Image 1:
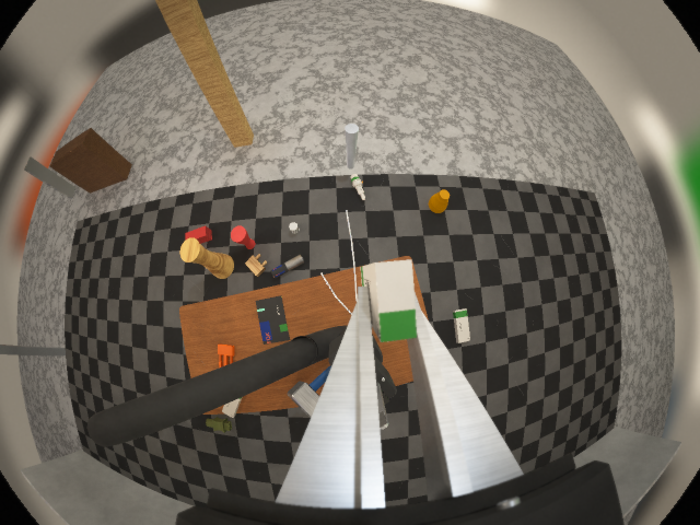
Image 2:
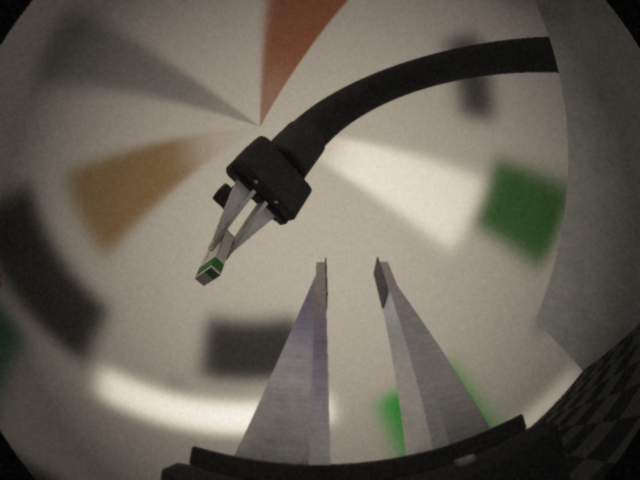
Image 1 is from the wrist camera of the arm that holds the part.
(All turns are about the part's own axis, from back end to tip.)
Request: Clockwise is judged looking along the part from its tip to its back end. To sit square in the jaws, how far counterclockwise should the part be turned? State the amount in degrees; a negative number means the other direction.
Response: 5
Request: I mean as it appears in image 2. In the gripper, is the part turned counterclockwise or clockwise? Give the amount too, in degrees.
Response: 5 degrees clockwise
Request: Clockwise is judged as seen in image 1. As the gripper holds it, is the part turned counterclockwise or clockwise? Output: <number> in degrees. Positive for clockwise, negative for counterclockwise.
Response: -5
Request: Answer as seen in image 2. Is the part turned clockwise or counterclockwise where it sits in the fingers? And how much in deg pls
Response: 5 degrees clockwise
